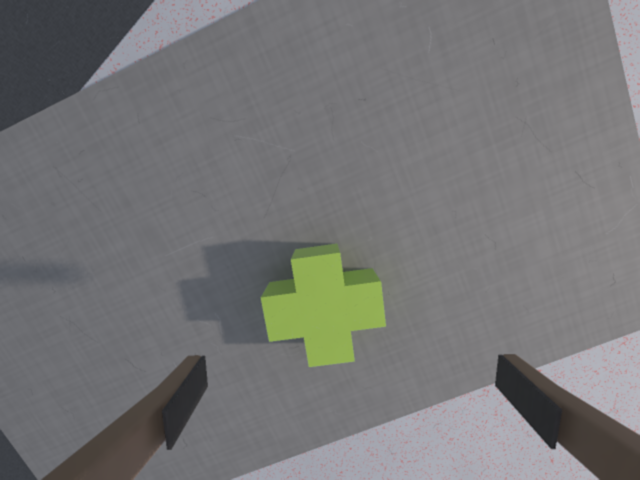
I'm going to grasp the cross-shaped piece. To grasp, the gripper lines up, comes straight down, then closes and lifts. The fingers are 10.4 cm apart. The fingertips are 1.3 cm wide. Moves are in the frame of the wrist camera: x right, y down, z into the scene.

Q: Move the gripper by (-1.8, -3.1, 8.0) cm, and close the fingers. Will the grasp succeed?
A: Yes.
